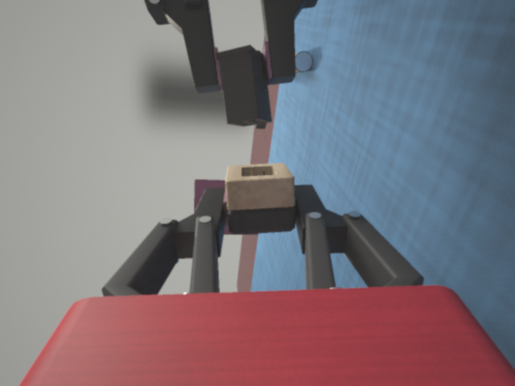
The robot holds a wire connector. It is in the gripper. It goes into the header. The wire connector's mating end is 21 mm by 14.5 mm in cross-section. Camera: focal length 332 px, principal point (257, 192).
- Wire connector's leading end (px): (250, 123)
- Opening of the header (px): (258, 170)
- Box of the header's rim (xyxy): [241, 165, 277, 176]
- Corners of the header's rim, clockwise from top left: (241, 167), (272, 165), (277, 174), (241, 176)
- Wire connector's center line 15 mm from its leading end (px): (246, 87)
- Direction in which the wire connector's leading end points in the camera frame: [0.12, 0.99, 0.10]
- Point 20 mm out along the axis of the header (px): (256, 125)
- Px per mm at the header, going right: 2.2
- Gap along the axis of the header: 0.021 m
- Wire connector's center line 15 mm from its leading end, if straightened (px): (248, 86)
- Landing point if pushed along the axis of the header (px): (252, 171)
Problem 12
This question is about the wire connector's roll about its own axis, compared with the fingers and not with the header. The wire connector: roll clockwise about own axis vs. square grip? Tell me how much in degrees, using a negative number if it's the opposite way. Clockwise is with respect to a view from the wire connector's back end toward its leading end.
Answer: 20
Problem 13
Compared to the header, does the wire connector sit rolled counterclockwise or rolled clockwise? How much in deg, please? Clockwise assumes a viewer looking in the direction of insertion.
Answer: 20 degrees clockwise
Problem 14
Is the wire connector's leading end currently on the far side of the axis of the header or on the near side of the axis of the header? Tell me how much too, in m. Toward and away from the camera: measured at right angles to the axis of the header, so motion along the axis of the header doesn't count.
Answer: Unclear from this view: probably between 0.004 m to the near side and 0.007 m to the far side. A closer look or another angle would help.
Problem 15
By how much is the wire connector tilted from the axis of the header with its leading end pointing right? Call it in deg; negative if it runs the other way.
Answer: 4
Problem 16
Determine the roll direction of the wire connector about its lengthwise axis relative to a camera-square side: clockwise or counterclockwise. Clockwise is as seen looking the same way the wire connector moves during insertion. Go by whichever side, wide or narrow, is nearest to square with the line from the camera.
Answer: Clockwise
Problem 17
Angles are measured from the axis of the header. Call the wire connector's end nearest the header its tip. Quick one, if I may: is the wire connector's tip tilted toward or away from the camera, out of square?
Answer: Toward
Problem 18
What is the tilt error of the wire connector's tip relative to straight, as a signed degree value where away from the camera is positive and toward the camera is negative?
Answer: -9°
